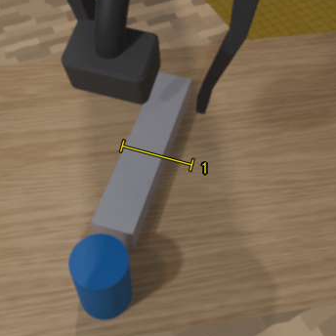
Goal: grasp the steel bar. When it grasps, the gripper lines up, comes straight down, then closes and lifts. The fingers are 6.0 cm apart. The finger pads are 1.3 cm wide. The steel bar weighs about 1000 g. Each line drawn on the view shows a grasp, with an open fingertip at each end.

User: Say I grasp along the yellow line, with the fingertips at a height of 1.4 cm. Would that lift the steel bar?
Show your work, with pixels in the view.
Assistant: Open fingertips: [122, 146] and [191, 164]
Way in: clear.
The fingers overlap it by 1.1 cm from their tips.
Width at the pads: 3.1 cm
Once gripped, the pads press on it head-on.
Weight: about 1000 g
Center of mass: [147, 151], 0.2 cm horizontally from the middle of where it's gripped
The pads can hold that.
Answer: Yes.
